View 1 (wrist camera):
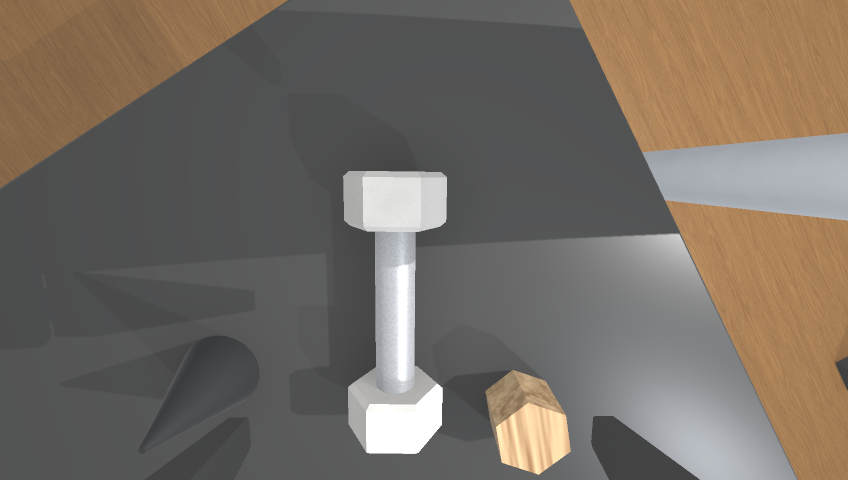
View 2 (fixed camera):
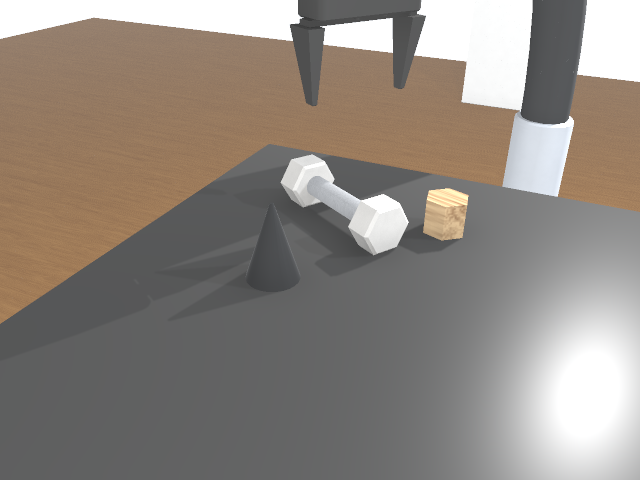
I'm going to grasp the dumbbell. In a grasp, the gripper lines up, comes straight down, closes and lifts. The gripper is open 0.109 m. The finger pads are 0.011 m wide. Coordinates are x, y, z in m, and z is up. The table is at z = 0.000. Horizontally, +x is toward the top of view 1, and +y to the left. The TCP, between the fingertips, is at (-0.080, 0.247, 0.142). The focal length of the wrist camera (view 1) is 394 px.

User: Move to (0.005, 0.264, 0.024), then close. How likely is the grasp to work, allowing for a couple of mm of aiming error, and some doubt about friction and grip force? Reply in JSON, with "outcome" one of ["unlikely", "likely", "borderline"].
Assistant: {"outcome": "unlikely"}

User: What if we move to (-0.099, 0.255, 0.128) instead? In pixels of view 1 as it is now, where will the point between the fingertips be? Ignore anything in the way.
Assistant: (398, 452)

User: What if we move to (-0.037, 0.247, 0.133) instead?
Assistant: (421, 291)

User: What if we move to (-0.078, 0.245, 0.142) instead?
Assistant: (427, 424)

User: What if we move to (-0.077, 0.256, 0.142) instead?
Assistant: (394, 423)

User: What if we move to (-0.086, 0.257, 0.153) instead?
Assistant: (389, 472)

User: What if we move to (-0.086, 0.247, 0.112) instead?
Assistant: (421, 394)

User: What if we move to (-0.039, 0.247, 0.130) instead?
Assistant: (421, 293)

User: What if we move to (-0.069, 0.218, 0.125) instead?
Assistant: (502, 370)
